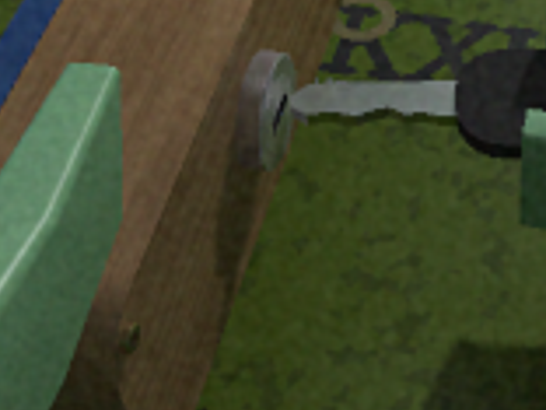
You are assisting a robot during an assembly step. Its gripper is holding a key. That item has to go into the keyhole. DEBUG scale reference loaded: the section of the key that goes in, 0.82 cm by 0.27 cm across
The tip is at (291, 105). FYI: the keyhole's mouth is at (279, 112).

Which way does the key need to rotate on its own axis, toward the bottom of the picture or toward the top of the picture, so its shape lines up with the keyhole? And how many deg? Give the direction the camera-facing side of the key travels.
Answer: Unclear from this view: somewhere between 23° up and 13° down. I'd look again from closer, or from another side.
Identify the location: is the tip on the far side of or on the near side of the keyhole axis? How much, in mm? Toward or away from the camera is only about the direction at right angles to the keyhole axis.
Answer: Hard to tell from this view: somewhere between 1.0 mm to the far side and 11.0 mm to the far side. A closer look or another angle would help.
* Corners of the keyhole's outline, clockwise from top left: (285, 89), (286, 100), (273, 136), (271, 125)
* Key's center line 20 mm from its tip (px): (404, 104)
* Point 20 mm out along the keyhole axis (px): (391, 128)
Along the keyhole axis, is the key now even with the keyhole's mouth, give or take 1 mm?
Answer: Yes
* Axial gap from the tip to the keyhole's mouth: 0.9 mm
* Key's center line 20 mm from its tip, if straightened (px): (402, 121)
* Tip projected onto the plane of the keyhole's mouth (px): (287, 105)
